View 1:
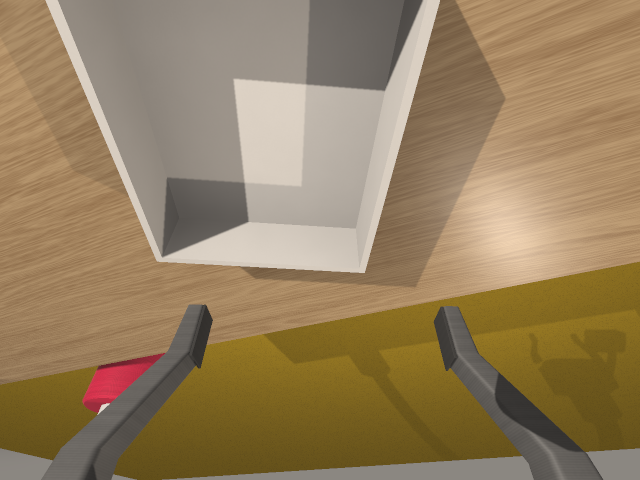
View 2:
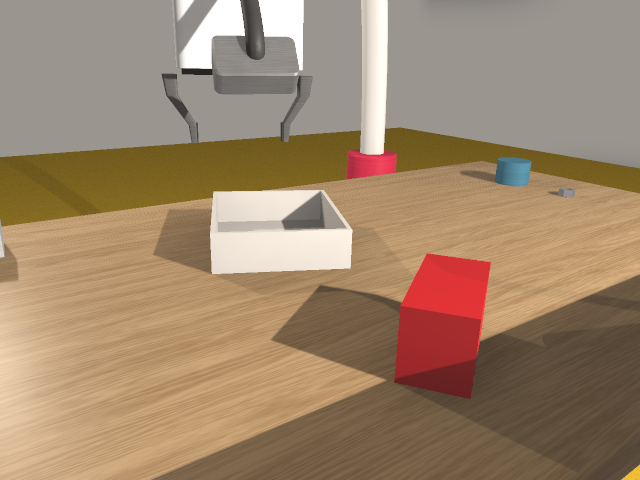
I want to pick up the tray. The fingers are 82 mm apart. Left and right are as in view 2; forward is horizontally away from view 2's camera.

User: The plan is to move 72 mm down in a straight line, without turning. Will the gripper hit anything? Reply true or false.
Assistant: false
